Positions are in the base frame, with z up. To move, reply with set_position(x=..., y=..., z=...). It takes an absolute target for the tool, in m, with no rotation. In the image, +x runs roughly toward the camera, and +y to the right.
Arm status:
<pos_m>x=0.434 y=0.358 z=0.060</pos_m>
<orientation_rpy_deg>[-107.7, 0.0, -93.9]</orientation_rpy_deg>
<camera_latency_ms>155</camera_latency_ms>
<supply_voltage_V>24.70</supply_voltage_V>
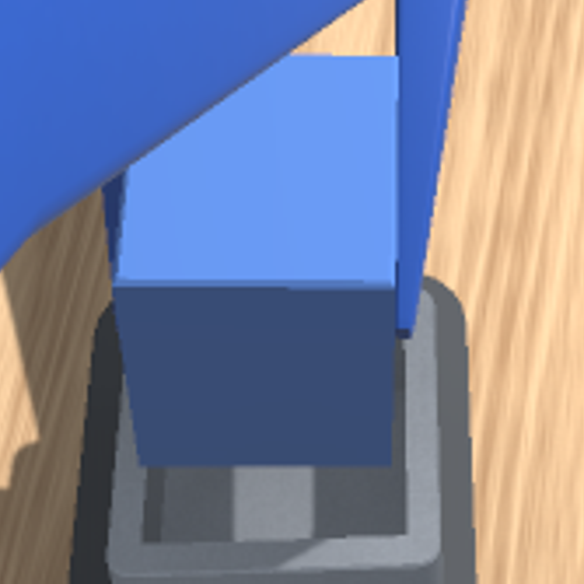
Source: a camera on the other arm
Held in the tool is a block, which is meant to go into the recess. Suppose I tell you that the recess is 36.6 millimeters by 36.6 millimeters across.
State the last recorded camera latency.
155 ms
